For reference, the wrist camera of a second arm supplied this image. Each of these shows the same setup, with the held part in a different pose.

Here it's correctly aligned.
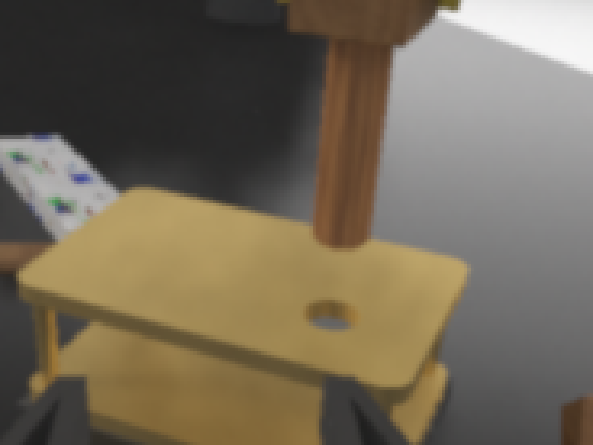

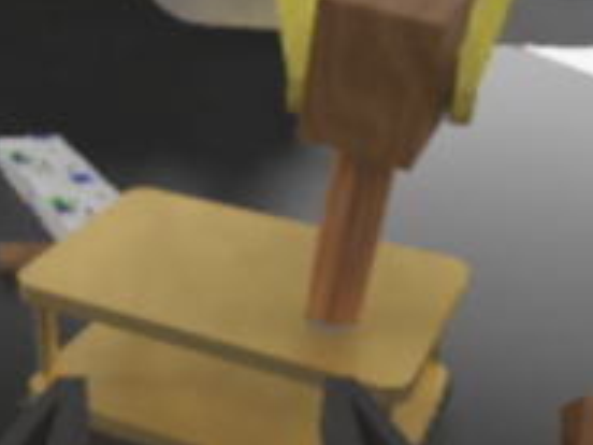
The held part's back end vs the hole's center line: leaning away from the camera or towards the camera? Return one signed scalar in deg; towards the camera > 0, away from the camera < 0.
7

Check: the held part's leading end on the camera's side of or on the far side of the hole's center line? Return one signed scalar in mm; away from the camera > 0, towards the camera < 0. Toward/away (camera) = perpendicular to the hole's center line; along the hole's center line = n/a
-3.3
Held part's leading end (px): (332, 312)
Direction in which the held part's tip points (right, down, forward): [-0.07, 0.74, 0.67]

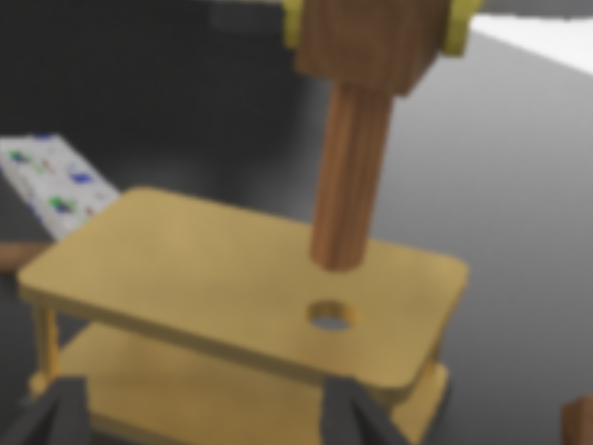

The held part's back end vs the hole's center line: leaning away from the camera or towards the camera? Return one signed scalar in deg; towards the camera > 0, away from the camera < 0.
5

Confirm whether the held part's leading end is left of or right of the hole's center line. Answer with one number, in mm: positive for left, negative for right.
0.5

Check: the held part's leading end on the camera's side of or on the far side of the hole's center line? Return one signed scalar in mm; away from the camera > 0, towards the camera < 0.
4.4
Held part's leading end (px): (335, 260)
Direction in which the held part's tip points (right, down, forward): [-0.05, 0.77, 0.64]

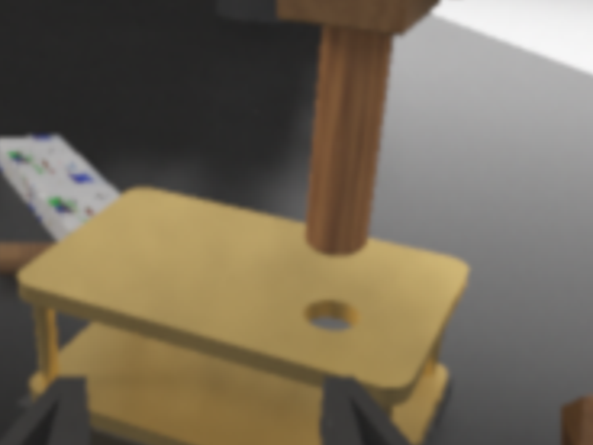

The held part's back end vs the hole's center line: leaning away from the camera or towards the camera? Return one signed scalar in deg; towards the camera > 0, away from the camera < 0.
0

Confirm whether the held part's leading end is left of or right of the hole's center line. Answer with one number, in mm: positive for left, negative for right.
0.9

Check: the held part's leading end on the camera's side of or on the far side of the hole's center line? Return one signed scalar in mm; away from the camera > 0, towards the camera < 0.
-13.6
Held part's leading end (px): (335, 244)
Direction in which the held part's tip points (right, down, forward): [-0.02, 0.82, 0.57]

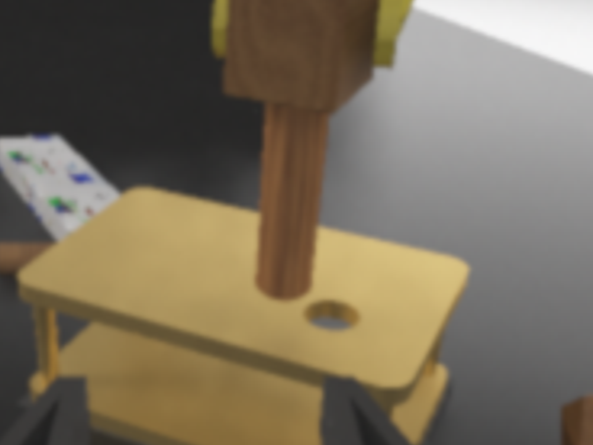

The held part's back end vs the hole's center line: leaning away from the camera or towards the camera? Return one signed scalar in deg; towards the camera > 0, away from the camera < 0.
0

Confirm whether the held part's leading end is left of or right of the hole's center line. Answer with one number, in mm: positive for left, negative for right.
11.4

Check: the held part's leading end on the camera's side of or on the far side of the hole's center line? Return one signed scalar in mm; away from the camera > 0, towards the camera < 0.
-4.3
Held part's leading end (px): (282, 289)
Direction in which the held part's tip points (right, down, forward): [-0.03, 0.82, 0.57]

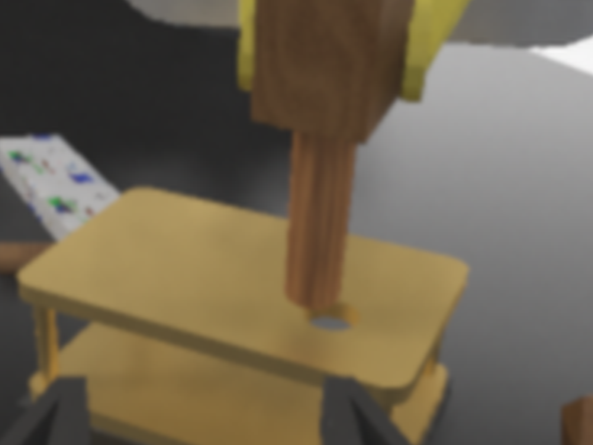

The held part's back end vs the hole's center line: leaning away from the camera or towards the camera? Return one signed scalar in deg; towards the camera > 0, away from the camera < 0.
7

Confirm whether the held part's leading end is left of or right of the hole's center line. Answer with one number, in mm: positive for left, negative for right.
4.9

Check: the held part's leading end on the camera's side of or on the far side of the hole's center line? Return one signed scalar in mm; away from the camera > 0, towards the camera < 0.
-3.0
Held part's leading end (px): (311, 295)
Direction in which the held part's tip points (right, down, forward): [0.01, 0.75, 0.66]
